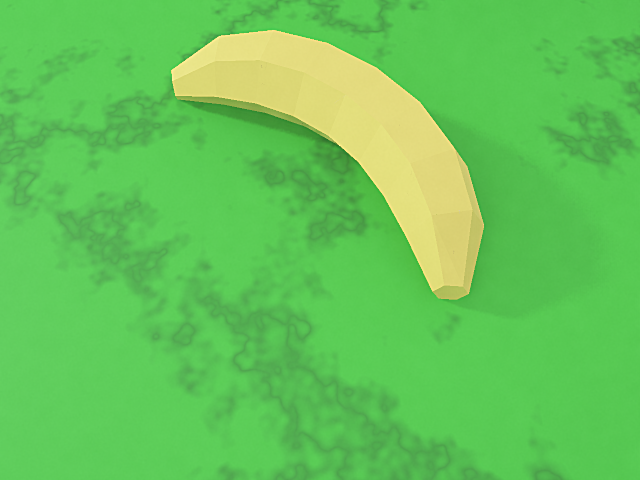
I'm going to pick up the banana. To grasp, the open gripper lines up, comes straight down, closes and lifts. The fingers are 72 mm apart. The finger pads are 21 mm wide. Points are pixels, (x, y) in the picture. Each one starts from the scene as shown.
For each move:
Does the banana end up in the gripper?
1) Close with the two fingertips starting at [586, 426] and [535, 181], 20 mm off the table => No.
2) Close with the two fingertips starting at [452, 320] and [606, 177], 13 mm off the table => No.
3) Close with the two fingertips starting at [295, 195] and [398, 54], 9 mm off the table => Yes.
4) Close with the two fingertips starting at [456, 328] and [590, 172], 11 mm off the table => No.
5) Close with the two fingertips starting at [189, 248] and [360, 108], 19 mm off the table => No.
